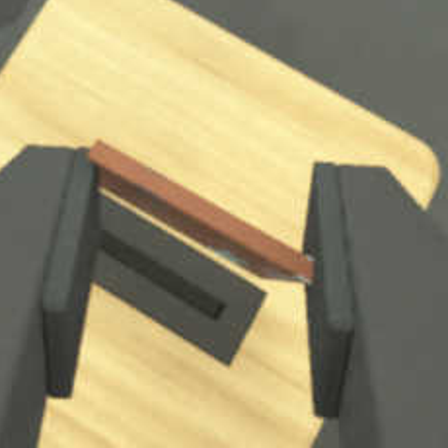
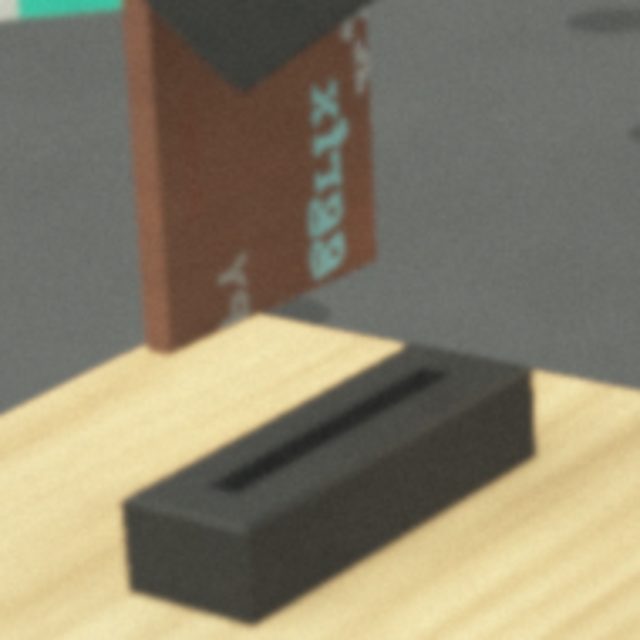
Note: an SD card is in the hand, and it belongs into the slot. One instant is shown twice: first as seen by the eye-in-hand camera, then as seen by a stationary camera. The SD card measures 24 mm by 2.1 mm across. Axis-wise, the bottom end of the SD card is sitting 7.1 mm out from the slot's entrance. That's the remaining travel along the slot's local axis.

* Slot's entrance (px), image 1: (142,264)
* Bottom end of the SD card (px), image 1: (181,224)
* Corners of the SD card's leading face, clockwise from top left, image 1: (103,170), (268,263), (260,279), (95,185)
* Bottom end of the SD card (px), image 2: (265,305)
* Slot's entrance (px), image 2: (333,428)
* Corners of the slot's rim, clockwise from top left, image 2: (206,486), (422,367), (452,373), (236,494)
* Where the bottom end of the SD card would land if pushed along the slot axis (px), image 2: (272,401)
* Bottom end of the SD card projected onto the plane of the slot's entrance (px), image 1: (180,226)
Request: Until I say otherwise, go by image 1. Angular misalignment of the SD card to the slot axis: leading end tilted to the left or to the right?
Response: Left
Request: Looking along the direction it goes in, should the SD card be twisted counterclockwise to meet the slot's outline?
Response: No.
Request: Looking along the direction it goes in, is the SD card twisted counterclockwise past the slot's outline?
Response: Yes.
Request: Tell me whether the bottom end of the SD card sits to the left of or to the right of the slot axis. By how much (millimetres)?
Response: Right, 5 mm
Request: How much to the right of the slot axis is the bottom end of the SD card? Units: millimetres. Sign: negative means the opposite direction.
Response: 5
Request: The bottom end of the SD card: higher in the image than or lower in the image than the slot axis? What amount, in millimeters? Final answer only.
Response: Higher, 5 mm
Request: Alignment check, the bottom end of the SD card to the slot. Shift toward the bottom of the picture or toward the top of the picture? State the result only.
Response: Down
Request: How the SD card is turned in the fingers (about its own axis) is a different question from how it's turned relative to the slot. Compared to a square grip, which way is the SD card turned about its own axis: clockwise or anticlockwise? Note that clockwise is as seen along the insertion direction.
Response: Clockwise
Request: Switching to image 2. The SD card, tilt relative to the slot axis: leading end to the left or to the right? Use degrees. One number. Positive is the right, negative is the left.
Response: -1
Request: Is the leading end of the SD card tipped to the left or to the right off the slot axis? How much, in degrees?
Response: Left, 1°
